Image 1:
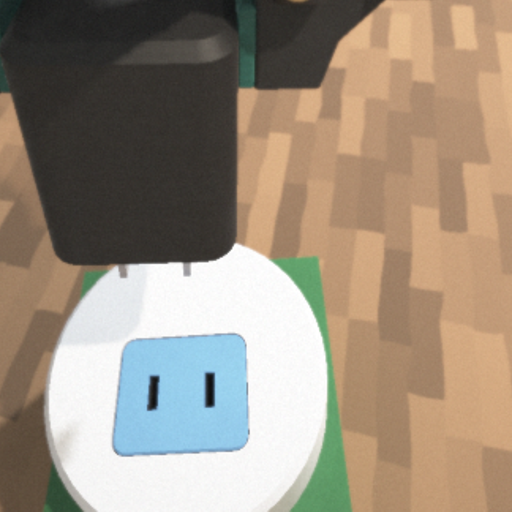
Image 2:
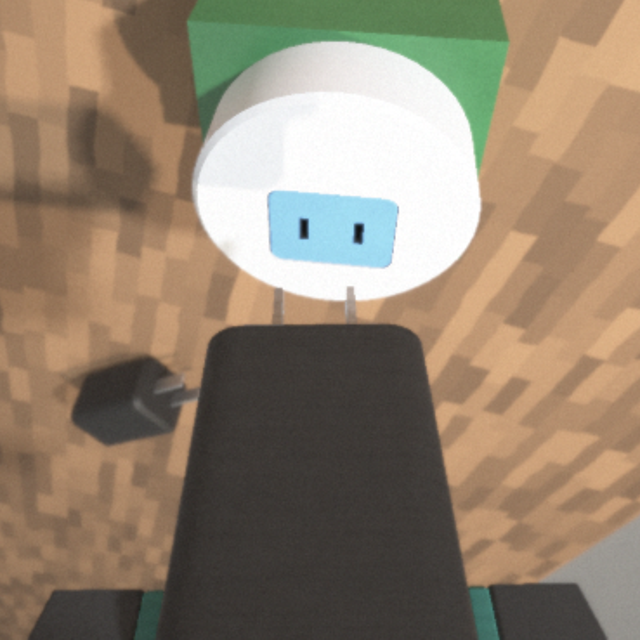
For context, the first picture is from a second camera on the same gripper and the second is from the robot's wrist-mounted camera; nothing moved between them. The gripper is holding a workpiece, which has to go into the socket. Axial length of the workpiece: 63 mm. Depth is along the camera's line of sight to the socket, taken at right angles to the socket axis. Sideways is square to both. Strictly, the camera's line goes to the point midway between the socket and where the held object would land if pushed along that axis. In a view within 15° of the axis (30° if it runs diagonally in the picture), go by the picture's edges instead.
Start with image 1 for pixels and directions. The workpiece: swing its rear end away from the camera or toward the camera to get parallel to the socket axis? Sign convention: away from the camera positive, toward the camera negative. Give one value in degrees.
-5

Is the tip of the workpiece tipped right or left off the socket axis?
Left

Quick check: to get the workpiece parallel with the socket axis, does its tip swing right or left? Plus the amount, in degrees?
Right, 10 degrees

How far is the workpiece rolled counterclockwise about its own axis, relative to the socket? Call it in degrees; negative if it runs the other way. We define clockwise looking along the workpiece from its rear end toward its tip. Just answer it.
1

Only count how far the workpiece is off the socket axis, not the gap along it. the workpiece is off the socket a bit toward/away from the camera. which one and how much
away, 13.3 mm

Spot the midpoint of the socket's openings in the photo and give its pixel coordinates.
(181, 390)

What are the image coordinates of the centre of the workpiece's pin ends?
(156, 264)

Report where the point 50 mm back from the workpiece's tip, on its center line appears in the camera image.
(133, 67)

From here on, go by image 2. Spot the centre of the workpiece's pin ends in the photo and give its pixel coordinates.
(314, 298)

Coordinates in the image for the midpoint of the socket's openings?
(331, 231)

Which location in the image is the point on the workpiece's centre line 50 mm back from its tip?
(316, 613)

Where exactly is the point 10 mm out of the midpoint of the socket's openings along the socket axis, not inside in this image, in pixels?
(327, 264)

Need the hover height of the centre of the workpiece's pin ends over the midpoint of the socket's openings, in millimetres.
30.1 mm

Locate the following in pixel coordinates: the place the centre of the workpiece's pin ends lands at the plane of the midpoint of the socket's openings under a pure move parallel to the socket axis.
(329, 184)

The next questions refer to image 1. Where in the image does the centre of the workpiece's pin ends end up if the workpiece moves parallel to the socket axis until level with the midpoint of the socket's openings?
(181, 324)
